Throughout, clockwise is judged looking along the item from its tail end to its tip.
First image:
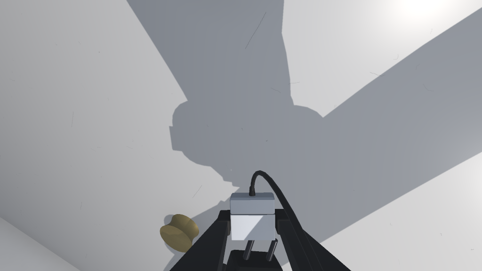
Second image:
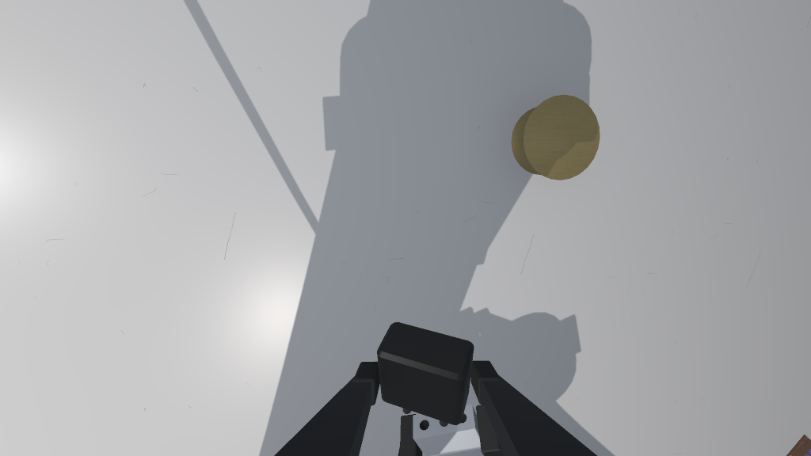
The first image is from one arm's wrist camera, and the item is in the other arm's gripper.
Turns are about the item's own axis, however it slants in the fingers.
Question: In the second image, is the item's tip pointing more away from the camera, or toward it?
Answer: away

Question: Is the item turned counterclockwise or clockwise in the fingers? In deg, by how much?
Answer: 20° clockwise

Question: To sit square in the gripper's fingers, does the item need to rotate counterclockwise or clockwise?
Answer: counterclockwise

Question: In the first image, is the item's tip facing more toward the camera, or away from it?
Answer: toward
